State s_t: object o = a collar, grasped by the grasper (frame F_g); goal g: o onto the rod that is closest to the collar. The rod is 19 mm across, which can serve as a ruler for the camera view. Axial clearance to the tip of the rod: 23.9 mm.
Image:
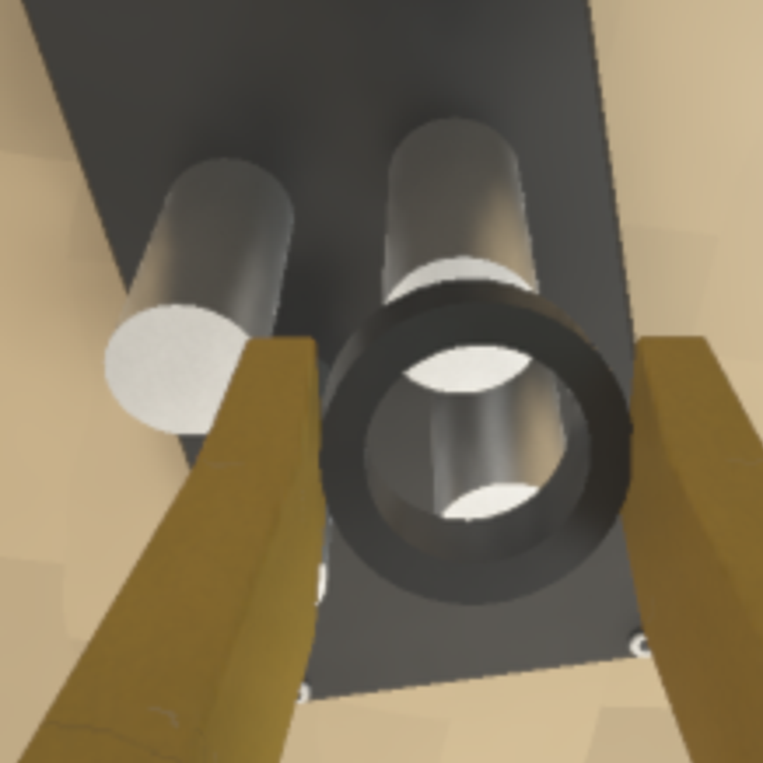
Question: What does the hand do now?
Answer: Tilt the collar's tail end 4° left and 19° to the far side, pivoting on its leading end. Move the collar 0.0053 m to the far side. Then push it straight on.
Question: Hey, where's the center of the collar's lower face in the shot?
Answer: [467, 419]
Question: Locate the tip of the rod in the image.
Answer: [461, 327]
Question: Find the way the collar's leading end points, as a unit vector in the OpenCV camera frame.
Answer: [-0.06, -0.15, 0.99]
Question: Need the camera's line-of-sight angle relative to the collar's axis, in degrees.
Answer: 20°
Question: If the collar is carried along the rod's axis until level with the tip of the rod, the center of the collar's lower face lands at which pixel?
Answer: [460, 289]
